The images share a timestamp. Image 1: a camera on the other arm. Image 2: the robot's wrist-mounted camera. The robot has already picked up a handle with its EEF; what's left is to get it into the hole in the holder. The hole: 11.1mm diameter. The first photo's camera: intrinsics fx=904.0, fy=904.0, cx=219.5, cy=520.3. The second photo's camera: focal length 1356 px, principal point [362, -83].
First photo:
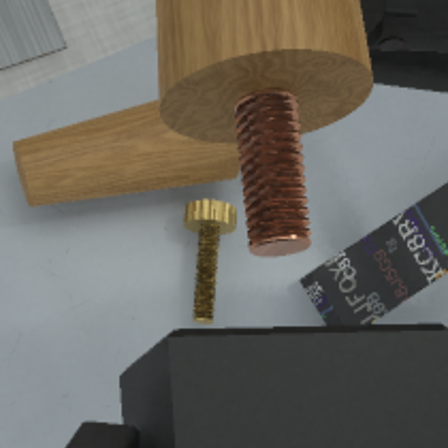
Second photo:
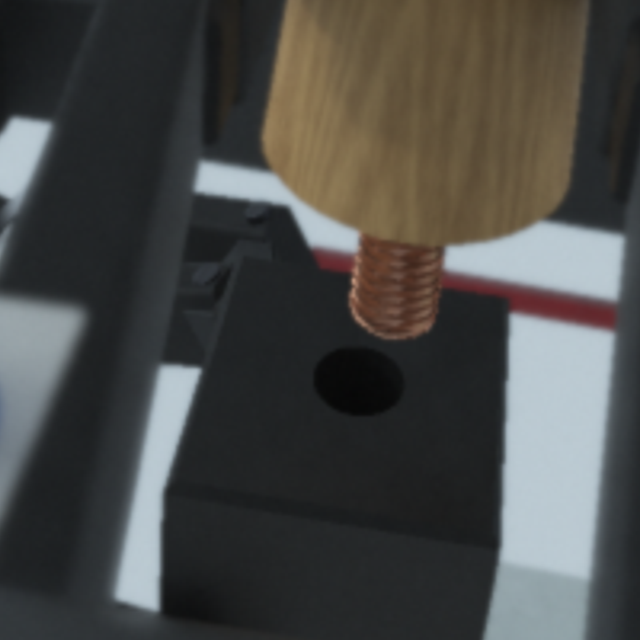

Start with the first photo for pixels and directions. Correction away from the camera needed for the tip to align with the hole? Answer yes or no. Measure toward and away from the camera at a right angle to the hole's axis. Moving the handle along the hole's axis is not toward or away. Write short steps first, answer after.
The first photo: tip at [280, 248], hole at [268, 348]
The second photo: tip at [392, 310], hole at [358, 380]
Let g be the gap along the axis, d the offset away from the first photo's camera, and s the offset to the right in the first photo
s ≈ 2.8 mm
In the first photo it looks 14.7 mm out along the axis: 0.99 g - 0.14 d = 14.7
In the second photo it looks 2.9 mm across the axis (right is positive): 0.93 d - 0.38 s = 2.9
Solving: g = 15.5 mm, d = 4.3 mm
Final answer: no

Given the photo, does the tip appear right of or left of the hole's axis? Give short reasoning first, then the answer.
Tip at [280, 248], hole at [268, 348]
Gap along the axis ≈ 15.4 mm
Pushed straight in, it lands at [287, 350]
Its miss has a component of 18.4 px right
Scale that way ≈ 6.64 px/mm
Offset = 18.4 / 6.64 = 2.8 mm
Final answer: right

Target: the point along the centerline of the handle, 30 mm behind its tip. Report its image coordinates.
[260, 49]

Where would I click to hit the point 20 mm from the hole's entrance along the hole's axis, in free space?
[259, 212]

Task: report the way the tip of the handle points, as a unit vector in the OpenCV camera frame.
[0.10, 0.99, 0.04]

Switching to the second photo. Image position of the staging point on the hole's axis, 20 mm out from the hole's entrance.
[373, 251]

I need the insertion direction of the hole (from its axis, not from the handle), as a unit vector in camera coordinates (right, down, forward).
[-0.09, 0.89, 0.45]

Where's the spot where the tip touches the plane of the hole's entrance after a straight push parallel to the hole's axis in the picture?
[379, 410]

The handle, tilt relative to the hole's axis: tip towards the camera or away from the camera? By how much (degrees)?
towards, 2°

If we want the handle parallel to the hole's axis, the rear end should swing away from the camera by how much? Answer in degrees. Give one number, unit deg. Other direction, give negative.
-2

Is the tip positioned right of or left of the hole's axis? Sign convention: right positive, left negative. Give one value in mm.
2.9
